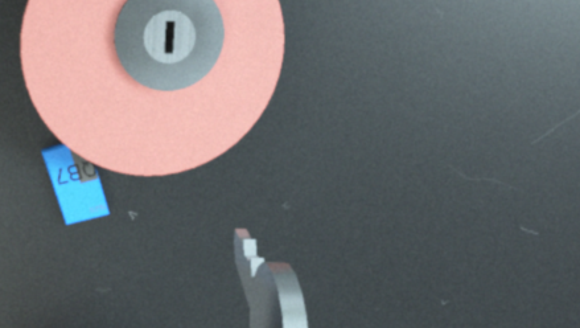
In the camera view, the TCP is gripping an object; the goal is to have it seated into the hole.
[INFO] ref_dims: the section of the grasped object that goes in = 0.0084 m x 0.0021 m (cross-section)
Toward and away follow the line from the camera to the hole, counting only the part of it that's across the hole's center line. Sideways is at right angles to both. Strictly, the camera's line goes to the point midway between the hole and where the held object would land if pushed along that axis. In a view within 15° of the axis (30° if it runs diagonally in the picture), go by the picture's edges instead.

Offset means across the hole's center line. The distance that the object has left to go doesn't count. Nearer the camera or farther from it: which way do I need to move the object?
Nearer the camera.
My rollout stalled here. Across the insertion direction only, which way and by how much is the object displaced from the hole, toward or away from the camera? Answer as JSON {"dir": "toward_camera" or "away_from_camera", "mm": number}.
{"dir": "away_from_camera", "mm": 24.2}
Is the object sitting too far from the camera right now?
Yes
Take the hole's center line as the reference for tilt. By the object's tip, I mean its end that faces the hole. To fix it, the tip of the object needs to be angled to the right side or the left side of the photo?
It needs to be angled to the left side.
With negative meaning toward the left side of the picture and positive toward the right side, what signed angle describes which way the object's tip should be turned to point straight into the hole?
-2°
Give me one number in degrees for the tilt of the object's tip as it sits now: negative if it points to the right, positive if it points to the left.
-2°
